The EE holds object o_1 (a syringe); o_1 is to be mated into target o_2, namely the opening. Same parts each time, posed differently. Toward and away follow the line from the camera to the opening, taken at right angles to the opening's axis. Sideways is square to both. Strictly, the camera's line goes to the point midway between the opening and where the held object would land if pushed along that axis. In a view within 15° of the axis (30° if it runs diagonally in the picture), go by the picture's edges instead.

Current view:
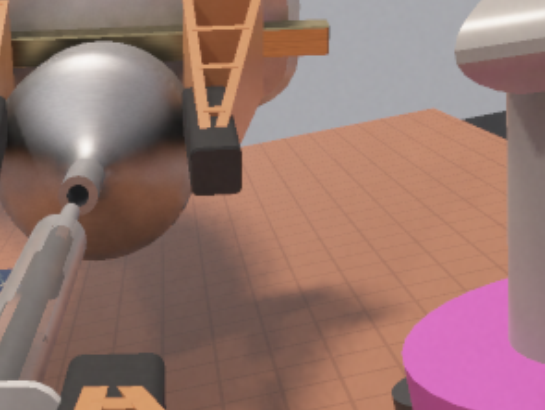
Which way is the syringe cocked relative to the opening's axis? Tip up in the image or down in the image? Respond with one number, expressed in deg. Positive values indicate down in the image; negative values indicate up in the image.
0.0
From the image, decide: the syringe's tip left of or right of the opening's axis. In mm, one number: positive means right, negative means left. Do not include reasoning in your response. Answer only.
0.0
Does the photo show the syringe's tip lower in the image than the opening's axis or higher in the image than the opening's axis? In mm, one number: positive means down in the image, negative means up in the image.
0.0

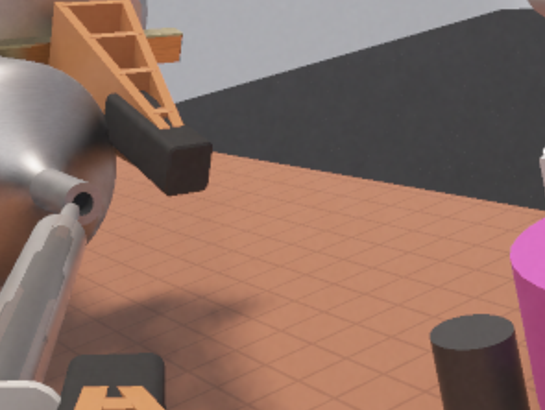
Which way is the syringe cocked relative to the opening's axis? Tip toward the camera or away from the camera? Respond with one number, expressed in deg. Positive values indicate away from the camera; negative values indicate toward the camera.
23.3
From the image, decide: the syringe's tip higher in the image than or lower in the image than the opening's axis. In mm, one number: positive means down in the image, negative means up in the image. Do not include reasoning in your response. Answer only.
2.2
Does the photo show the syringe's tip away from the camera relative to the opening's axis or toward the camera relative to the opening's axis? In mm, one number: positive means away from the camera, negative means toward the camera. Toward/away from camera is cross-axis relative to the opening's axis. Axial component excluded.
-1.9

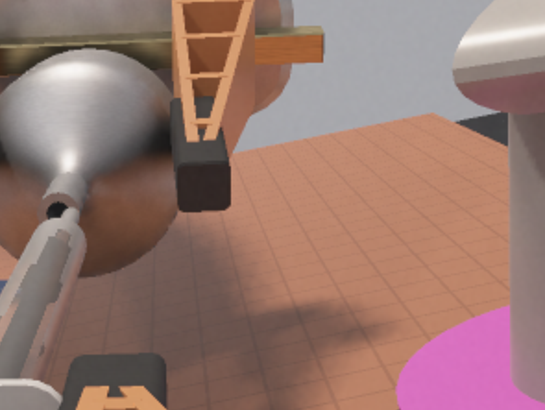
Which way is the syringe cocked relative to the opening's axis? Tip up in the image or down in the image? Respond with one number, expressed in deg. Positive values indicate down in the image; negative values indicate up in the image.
0.6
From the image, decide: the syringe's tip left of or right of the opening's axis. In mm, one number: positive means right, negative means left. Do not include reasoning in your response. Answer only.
2.8
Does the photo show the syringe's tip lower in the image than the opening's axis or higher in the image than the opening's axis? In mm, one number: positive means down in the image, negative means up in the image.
-0.2

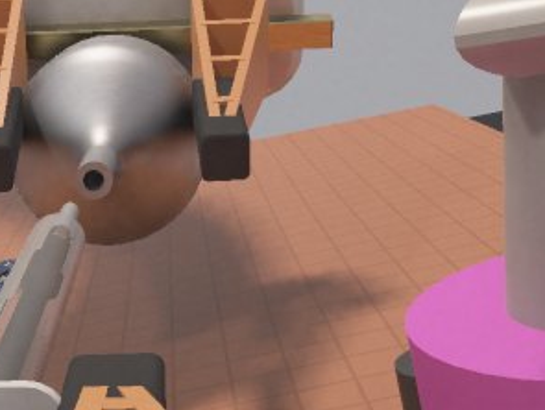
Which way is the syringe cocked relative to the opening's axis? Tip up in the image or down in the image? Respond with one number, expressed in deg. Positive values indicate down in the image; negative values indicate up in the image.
-0.1
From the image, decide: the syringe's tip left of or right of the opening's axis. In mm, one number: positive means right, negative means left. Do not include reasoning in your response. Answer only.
-2.6
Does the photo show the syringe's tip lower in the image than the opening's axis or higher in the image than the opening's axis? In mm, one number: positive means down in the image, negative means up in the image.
0.9

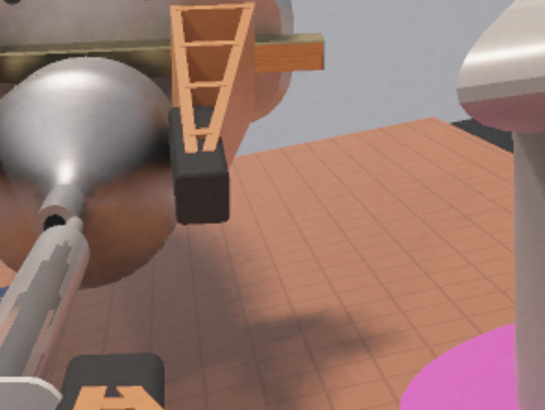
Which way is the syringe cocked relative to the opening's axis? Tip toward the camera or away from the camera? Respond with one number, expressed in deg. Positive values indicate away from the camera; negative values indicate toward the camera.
1.5
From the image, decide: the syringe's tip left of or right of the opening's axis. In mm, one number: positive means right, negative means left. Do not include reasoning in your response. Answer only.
3.4
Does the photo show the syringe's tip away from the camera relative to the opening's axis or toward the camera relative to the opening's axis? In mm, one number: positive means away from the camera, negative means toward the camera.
-1.6

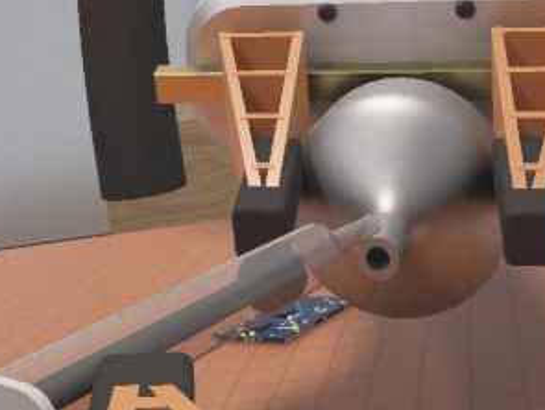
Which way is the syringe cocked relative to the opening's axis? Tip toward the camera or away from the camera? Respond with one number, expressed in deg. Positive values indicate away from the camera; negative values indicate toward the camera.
-7.0
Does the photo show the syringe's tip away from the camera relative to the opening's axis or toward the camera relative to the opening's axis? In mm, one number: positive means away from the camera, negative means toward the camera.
-8.3

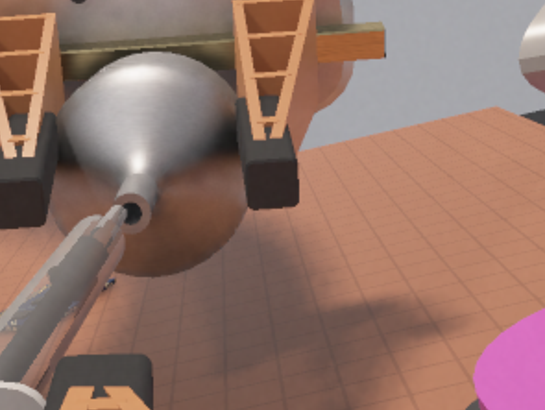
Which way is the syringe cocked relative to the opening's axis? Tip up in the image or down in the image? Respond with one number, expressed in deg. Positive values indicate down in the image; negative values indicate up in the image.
0.1
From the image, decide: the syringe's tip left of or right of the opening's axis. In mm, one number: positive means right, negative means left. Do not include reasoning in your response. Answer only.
-1.6
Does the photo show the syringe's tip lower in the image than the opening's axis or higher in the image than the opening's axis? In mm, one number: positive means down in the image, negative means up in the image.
-1.8

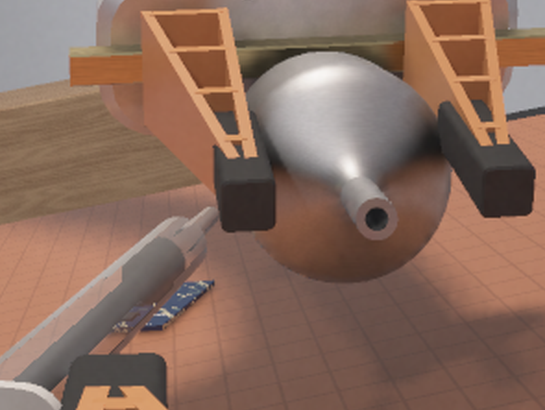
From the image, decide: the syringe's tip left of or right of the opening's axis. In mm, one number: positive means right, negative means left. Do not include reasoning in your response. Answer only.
-30.8
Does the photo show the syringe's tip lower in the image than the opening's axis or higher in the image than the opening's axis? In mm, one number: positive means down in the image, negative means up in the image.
-1.4
